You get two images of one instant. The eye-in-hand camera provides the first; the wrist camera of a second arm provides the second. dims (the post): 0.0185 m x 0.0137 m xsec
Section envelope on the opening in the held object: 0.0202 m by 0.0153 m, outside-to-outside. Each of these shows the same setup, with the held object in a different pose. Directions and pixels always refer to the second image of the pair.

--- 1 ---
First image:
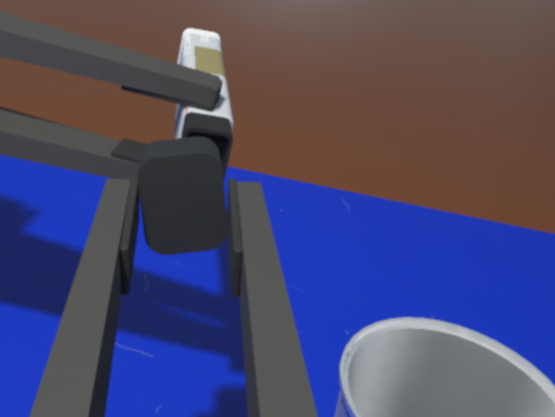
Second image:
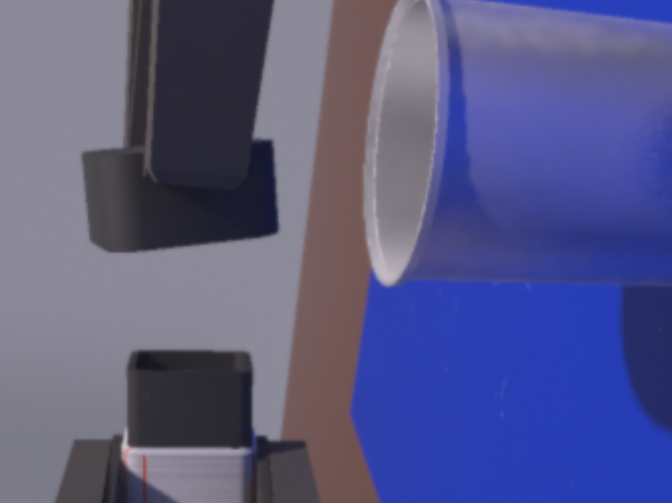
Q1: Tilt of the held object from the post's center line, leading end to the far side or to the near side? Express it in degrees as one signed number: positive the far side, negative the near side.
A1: 0

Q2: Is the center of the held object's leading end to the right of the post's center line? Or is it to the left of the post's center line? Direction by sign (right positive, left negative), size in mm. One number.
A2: -1

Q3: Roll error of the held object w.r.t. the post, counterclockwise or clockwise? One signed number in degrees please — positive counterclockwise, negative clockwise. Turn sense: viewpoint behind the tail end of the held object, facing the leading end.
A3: +16

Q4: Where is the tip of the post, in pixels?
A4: (190, 360)

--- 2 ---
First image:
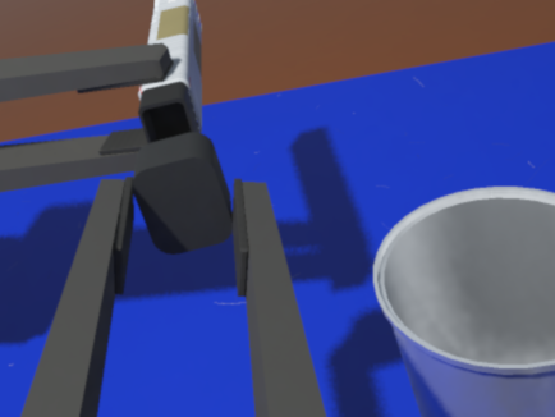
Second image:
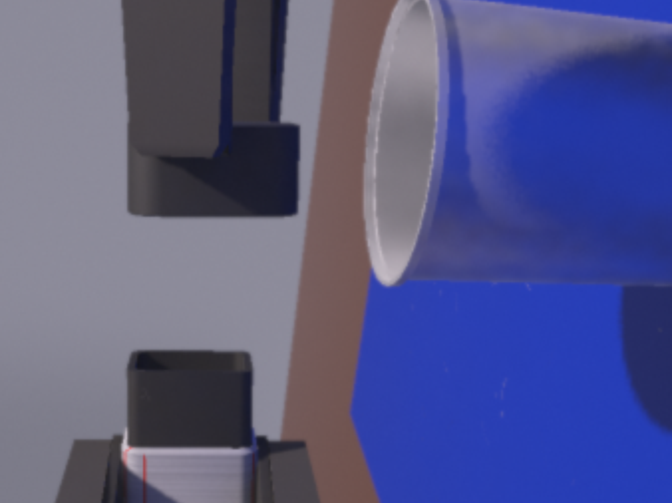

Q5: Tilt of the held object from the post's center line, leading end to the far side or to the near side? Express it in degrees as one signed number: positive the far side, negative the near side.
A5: 0

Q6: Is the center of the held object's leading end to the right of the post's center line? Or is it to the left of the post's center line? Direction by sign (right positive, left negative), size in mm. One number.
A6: +3

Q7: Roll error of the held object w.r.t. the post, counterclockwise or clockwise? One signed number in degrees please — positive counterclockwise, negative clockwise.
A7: +2

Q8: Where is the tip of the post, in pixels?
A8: (190, 360)
